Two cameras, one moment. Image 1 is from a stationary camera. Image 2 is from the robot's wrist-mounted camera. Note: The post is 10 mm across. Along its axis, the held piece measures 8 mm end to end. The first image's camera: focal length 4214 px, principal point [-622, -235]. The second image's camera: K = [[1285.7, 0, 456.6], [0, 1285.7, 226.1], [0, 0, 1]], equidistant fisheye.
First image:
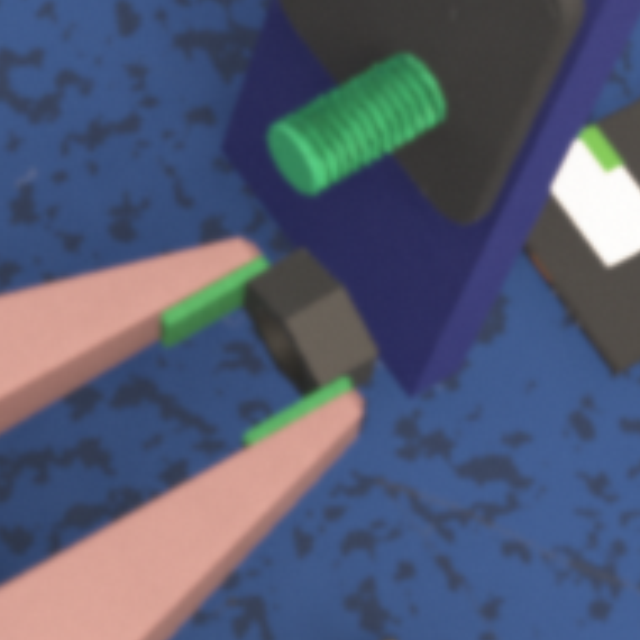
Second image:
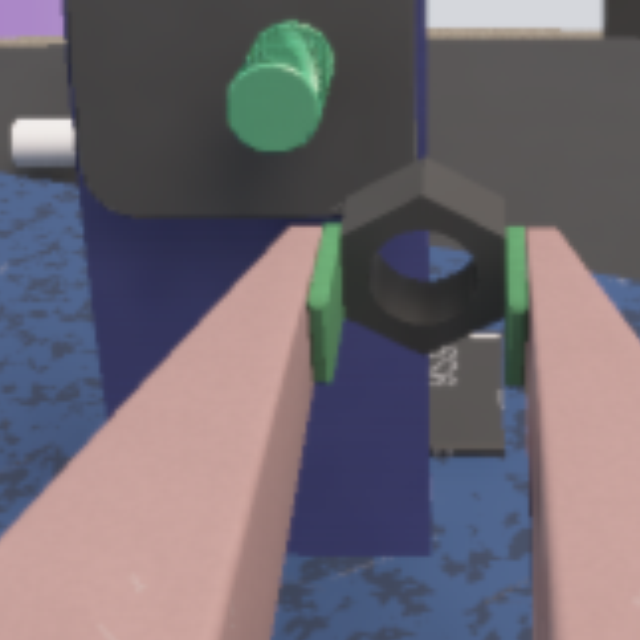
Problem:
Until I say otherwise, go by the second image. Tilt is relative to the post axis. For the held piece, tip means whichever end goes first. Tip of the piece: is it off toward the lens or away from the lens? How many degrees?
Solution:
Toward the lens, 8°

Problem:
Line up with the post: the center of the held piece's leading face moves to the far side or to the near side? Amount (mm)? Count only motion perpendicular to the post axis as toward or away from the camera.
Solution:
Near side, 10 mm

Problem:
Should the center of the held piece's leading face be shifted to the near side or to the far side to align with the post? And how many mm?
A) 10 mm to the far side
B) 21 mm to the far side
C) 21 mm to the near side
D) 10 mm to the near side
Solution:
D

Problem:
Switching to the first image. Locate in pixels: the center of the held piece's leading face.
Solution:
[339, 311]

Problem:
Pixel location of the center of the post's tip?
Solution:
[291, 160]

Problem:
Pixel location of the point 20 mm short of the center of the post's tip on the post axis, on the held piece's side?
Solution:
[156, 237]

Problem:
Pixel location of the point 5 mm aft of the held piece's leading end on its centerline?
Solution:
[304, 331]

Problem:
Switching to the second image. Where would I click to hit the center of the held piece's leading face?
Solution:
[426, 235]

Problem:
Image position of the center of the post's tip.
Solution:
[272, 109]

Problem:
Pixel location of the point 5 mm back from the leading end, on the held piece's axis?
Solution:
[424, 260]

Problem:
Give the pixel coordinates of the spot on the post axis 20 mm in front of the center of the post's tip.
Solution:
[245, 175]

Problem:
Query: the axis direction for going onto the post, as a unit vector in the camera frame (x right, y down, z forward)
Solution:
[-0.02, -0.37, 0.93]

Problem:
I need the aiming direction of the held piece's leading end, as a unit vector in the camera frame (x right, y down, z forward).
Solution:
[0.01, -0.49, 0.87]

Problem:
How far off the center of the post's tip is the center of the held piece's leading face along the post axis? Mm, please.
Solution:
2 mm

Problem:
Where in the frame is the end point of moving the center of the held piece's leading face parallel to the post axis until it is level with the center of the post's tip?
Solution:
[426, 230]

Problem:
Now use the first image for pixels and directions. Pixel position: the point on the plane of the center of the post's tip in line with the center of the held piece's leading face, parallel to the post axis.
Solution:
[349, 305]
